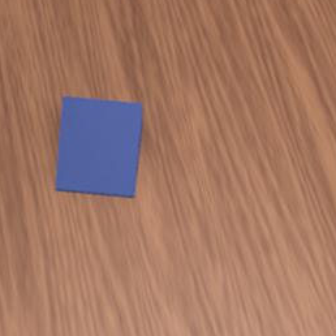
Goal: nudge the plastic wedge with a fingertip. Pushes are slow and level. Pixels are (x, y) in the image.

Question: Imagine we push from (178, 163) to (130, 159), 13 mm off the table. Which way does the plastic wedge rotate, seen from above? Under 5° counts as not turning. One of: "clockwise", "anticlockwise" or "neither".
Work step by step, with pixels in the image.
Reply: In the image, it goes mostly left.
The center of mass is at (100, 141).
The push's line passes below the center of mass.
Pushing left, below the center of mass, turns it clockwise.
Answer: clockwise
